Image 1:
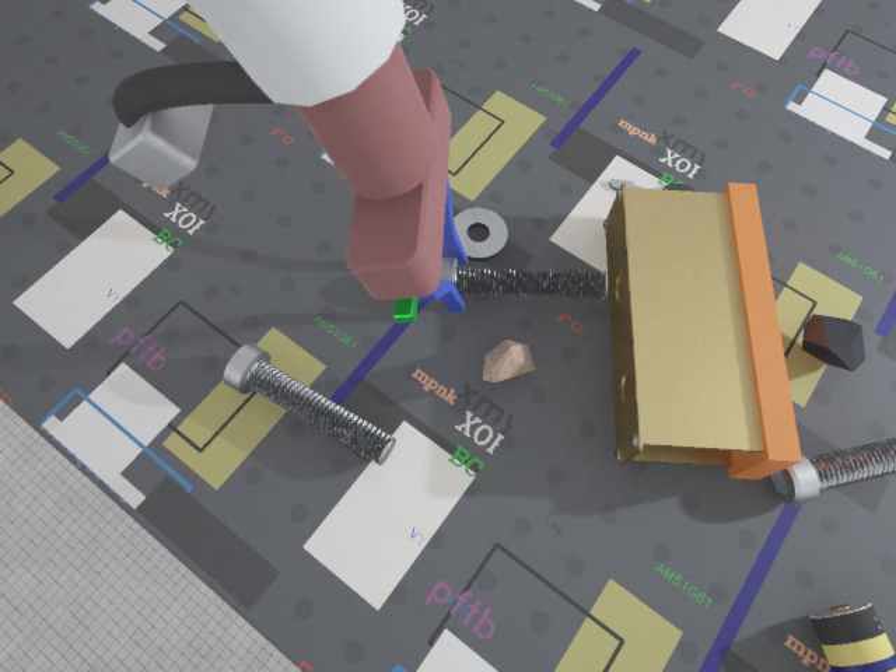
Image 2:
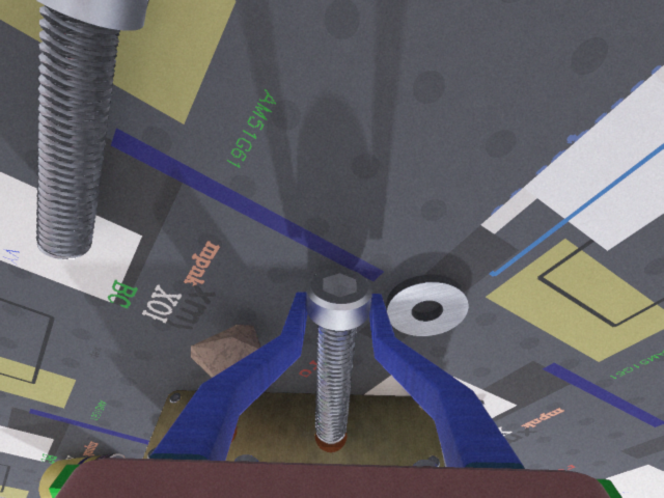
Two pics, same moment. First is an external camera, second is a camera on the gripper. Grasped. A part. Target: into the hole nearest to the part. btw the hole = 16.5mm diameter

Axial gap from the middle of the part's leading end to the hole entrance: 6.9 mm
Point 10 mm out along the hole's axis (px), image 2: (330, 426)
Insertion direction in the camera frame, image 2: [-0.01, 0.79, 0.61]

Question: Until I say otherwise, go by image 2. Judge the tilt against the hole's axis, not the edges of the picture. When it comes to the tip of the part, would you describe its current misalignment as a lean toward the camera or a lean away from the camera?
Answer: Toward

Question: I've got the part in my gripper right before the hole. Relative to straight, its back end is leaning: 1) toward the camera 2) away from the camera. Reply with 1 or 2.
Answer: 2
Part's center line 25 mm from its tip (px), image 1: (558, 283)
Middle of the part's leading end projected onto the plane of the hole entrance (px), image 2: (330, 435)
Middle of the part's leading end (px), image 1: (606, 285)

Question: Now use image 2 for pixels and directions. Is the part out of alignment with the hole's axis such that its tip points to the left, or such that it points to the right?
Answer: Left

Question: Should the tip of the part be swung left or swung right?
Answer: It should be swung right.
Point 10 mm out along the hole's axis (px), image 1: (600, 284)

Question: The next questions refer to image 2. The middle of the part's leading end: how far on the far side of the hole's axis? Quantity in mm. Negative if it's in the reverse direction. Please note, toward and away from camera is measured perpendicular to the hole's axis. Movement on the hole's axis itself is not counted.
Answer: 0.1
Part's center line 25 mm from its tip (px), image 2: (332, 397)
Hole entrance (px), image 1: (619, 285)
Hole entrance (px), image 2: (330, 435)
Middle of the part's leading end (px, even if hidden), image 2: (330, 428)
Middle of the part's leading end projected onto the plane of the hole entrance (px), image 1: (619, 286)
